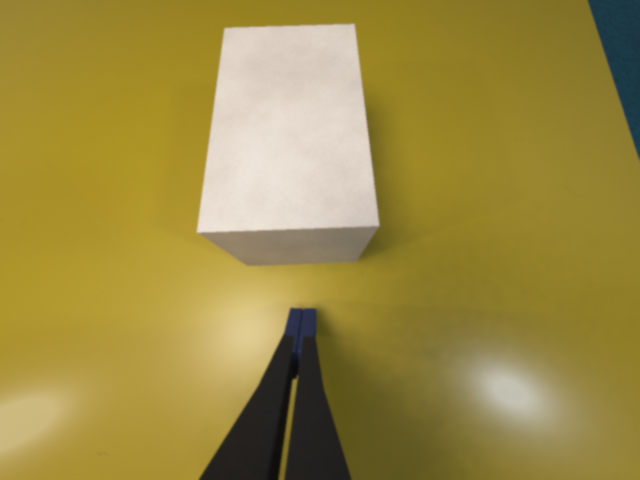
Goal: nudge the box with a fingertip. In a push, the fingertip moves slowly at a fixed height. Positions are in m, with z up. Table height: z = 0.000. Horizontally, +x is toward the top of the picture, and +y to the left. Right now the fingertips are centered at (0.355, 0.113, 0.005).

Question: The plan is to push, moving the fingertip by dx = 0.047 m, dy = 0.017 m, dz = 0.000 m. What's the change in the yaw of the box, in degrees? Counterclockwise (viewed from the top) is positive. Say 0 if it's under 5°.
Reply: -8
